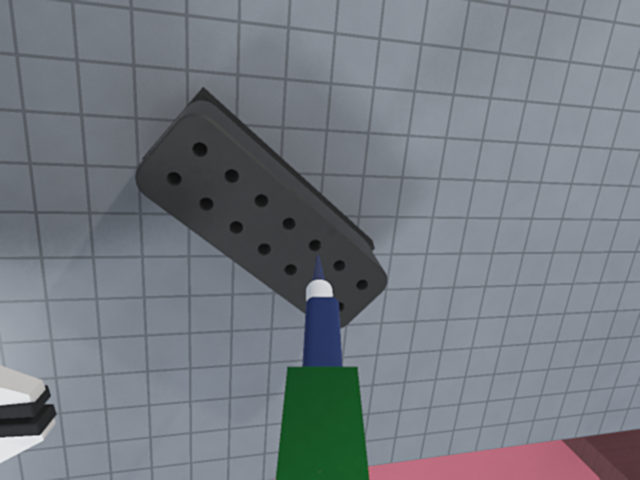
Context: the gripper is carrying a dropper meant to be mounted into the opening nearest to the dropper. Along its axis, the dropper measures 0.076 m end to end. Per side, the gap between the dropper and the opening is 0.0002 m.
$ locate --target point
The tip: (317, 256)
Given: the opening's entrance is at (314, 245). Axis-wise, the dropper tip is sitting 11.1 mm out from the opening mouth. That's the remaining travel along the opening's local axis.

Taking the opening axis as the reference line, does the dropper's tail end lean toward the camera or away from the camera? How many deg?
toward, 2.8°
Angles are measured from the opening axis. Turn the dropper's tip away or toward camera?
toward
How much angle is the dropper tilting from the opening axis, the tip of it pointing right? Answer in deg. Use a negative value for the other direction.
7.9
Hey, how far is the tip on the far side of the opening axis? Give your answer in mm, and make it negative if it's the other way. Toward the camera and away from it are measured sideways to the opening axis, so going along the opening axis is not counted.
0.6
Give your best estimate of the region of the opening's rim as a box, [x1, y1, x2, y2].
[308, 239, 321, 251]
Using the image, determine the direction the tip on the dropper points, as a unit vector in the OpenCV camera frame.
[-0.02, -0.41, 0.91]
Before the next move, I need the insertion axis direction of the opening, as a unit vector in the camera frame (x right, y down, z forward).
[-0.17, -0.41, 0.90]
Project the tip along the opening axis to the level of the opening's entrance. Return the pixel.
(314, 246)
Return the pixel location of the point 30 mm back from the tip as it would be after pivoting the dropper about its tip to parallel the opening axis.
(328, 285)
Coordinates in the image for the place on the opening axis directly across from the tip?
(318, 254)
